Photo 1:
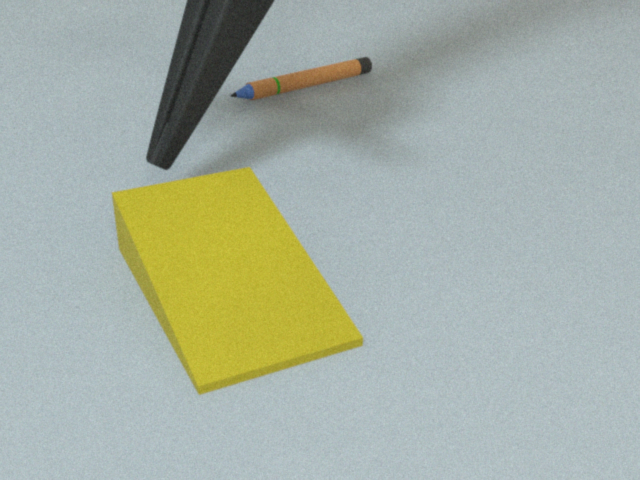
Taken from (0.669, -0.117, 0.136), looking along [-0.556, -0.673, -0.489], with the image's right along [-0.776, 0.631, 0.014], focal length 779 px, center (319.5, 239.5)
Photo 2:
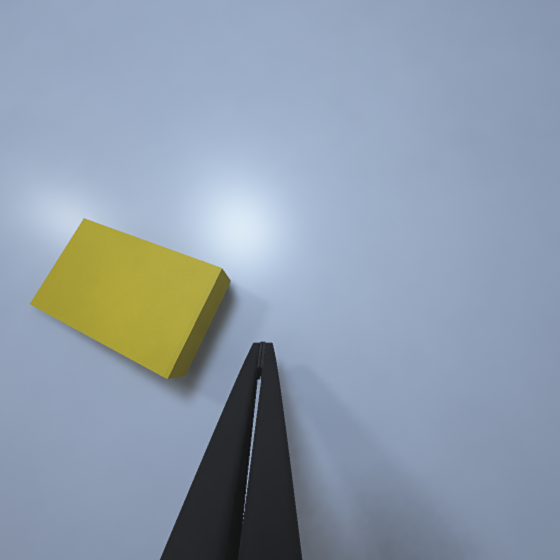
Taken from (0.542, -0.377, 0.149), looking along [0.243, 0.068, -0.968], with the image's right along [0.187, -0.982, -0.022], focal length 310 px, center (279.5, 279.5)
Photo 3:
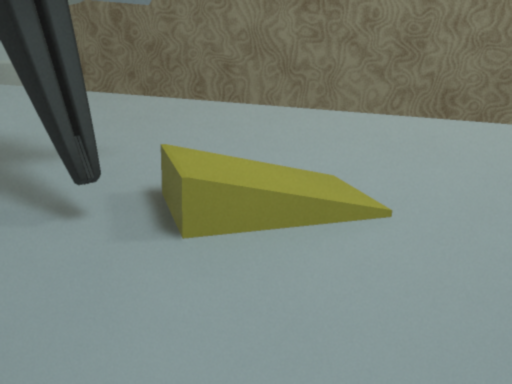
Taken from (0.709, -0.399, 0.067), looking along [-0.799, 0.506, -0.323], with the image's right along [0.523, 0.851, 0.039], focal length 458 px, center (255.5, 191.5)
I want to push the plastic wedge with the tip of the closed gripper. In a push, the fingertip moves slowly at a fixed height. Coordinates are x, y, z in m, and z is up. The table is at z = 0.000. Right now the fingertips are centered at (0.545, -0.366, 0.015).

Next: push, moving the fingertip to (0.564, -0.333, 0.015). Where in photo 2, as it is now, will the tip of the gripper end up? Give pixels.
(199, 291)

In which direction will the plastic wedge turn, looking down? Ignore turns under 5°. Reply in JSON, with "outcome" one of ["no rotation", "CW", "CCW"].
{"outcome": "CCW"}

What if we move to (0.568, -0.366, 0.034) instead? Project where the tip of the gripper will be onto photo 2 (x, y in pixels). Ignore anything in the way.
(271, 283)

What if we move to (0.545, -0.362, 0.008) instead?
(256, 346)

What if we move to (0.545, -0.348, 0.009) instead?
(224, 340)
